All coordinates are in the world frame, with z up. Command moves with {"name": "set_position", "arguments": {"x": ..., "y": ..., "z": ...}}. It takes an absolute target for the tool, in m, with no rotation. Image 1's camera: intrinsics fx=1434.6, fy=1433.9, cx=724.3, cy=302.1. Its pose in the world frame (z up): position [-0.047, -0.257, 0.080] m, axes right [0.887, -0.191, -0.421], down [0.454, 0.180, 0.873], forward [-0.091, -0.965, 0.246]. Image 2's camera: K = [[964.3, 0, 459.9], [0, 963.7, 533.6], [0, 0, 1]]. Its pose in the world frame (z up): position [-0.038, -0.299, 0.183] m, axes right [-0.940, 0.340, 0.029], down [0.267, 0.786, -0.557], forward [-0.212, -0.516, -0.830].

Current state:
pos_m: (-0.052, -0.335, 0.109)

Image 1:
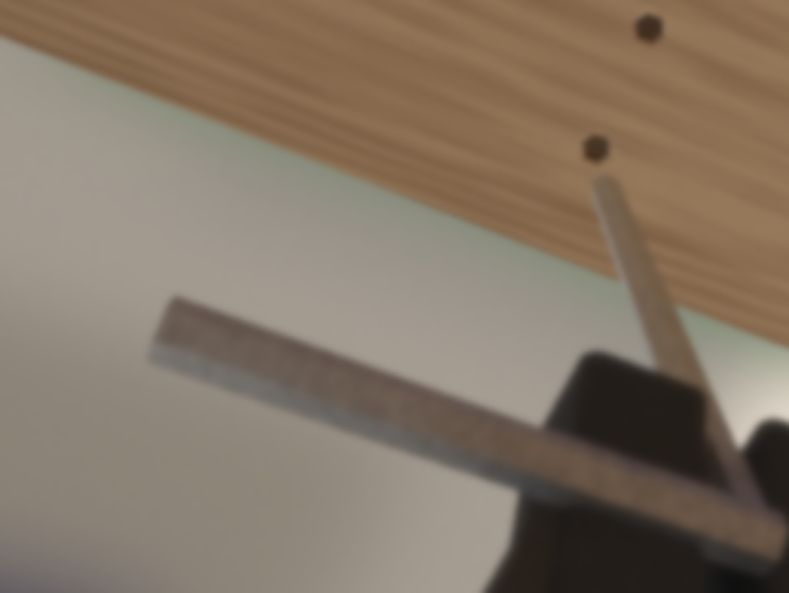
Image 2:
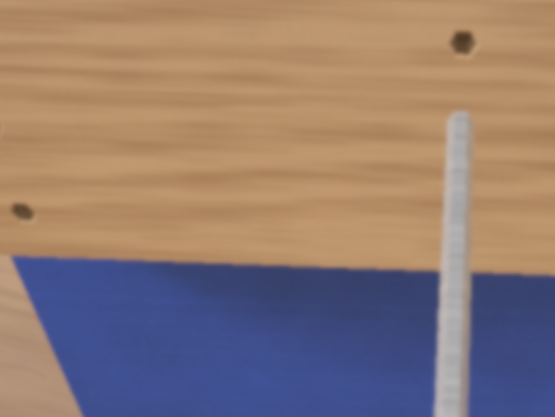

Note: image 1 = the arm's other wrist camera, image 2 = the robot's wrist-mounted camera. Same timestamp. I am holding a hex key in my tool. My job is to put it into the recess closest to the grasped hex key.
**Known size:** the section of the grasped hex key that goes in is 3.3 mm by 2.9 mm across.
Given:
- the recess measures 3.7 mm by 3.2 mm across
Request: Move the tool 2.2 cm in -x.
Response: {"name": "set_position", "arguments": {"x": -0.074, "y": -0.335, "z": 0.109}}

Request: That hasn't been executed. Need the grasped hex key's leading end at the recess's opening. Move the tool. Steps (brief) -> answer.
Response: Now at (-0.052, -0.335, 0.109)
Move by (-0.006, -0.016, 0.000)
x: -0.052 - 0.006 = -0.058
y: -0.335 - 0.016 = -0.351
z: 0.109 + 0.000 = 0.109
So: {"name": "set_position", "arguments": {"x": -0.058, "y": -0.351, "z": 0.109}}
